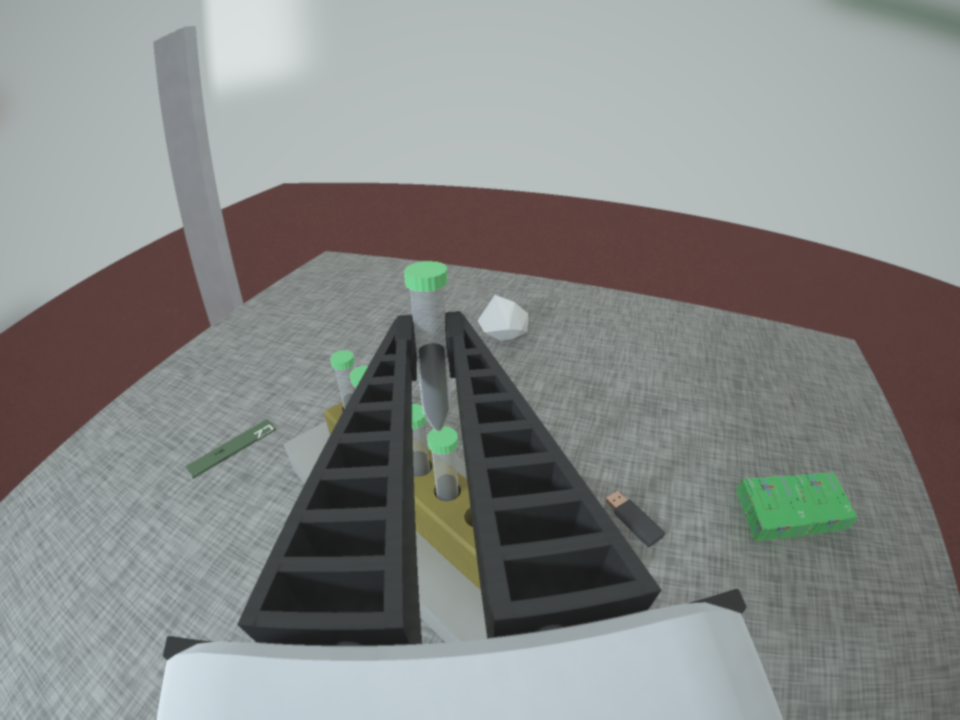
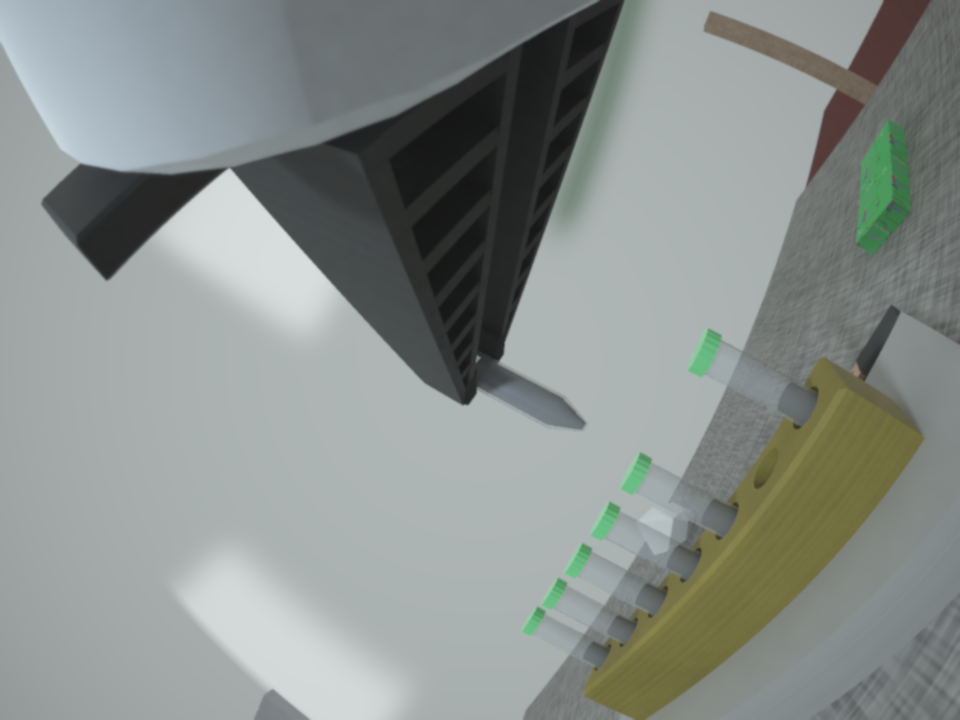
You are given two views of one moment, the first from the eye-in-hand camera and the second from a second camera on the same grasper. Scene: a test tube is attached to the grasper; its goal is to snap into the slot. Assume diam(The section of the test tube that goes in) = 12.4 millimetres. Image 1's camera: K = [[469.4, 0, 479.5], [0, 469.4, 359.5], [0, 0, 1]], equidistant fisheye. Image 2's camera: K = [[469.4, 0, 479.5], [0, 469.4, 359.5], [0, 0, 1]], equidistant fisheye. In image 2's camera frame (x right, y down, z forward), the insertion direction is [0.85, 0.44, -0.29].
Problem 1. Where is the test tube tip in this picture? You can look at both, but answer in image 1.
(438, 430)
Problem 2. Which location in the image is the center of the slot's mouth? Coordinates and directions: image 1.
(478, 516)
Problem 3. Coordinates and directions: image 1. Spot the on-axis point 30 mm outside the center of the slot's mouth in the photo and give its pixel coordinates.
(477, 480)
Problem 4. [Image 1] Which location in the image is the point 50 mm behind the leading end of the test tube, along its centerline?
(430, 335)
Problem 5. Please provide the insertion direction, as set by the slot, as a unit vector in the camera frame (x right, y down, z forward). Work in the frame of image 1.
[0.01, 0.83, 0.56]
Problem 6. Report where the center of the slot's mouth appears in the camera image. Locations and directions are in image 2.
(765, 468)
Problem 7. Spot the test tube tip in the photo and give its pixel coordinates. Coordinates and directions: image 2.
(586, 427)
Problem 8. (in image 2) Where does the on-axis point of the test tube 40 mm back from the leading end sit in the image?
(484, 373)
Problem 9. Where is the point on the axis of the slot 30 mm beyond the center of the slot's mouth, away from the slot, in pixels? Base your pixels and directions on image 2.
(695, 431)
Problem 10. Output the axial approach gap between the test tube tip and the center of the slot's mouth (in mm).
64.8 mm
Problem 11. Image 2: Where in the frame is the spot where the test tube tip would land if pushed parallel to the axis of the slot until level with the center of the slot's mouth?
(749, 513)
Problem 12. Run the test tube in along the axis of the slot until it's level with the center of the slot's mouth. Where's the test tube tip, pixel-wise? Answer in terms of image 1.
(447, 516)
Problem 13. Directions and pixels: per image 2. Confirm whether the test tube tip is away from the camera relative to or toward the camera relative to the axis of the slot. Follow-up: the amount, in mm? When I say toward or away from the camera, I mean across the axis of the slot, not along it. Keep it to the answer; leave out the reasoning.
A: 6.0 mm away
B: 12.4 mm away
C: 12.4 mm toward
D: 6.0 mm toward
D
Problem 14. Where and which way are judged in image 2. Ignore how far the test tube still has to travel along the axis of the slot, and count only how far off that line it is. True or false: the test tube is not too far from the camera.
True
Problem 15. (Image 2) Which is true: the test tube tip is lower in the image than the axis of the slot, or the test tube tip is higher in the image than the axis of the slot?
lower
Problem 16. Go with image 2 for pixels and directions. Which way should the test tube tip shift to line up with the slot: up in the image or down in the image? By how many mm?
up, 16.1 mm
